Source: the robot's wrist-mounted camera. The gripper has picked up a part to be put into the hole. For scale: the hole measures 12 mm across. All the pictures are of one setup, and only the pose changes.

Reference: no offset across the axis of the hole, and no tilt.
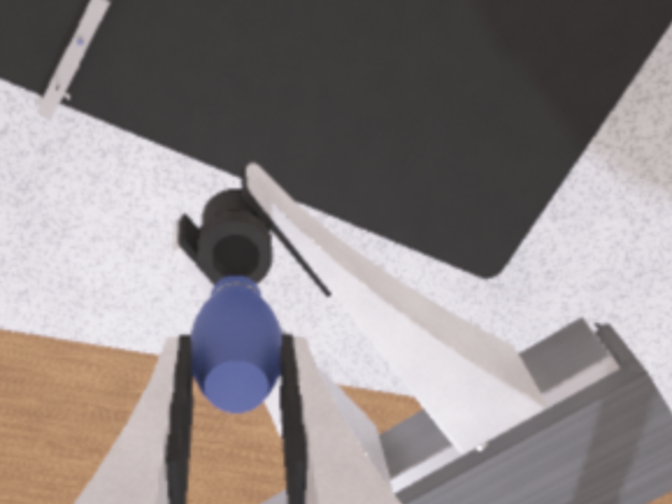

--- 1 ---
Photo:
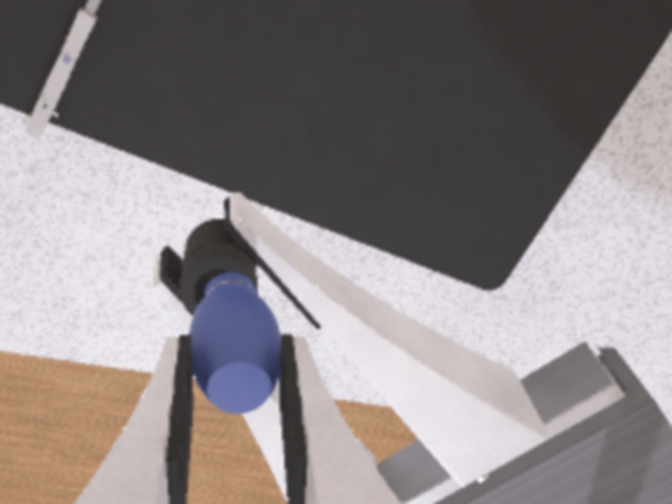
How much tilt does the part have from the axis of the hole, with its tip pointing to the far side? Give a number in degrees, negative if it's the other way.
-1.7
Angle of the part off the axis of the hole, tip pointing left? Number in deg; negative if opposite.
2.9
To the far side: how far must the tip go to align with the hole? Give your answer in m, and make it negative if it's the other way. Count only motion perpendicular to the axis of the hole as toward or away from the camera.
0.0043
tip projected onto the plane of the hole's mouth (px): (230, 276)
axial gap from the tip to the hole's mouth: 0.0092 m

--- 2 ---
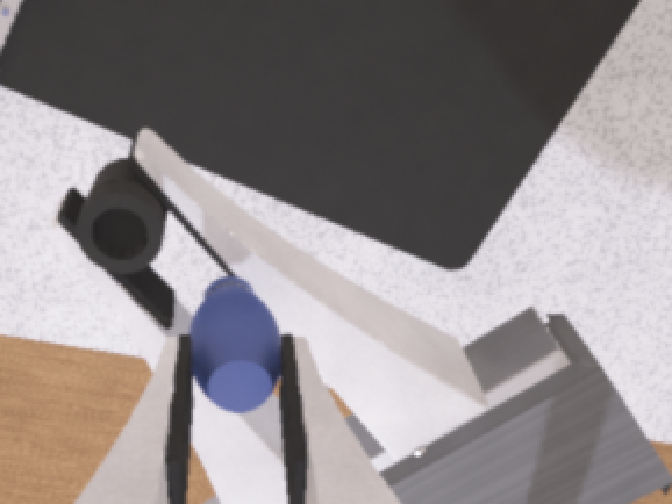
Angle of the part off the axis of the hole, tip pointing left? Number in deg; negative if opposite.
3.4
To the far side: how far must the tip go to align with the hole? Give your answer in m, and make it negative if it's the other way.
-0.0110
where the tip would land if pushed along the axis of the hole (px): (229, 297)
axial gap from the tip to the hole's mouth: 0.0005 m

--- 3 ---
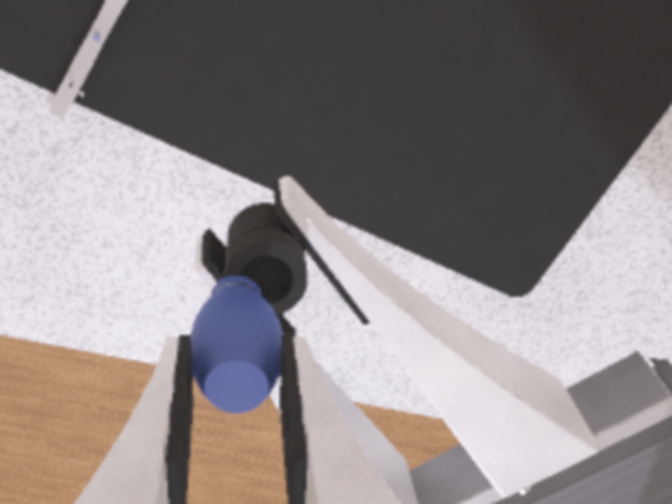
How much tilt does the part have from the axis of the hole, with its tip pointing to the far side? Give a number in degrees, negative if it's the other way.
0.0
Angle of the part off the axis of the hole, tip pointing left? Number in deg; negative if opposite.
1.0
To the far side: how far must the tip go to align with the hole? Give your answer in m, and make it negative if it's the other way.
-0.0042
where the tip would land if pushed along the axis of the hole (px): (235, 297)
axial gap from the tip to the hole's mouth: 0.0003 m

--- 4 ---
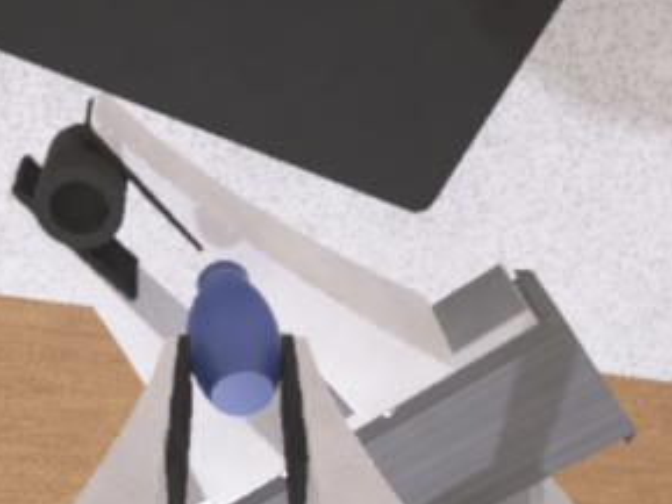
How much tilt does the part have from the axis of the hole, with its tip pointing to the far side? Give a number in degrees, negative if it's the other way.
-5.1
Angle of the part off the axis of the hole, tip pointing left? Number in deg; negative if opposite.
4.0
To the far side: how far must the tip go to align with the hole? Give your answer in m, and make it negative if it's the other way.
-0.0146
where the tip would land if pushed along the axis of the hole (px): (222, 278)
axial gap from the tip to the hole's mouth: 0.0008 m

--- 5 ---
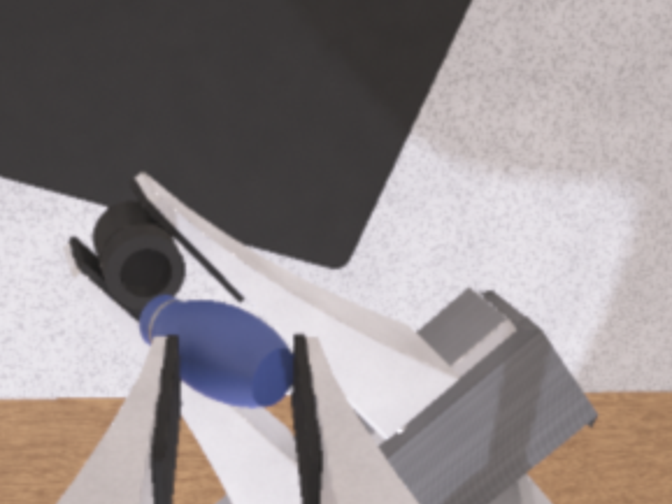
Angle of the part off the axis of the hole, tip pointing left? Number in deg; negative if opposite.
25.9
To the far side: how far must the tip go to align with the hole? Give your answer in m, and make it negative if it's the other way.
-0.0048
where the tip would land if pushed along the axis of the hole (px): (147, 293)
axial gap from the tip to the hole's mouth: 0.0134 m
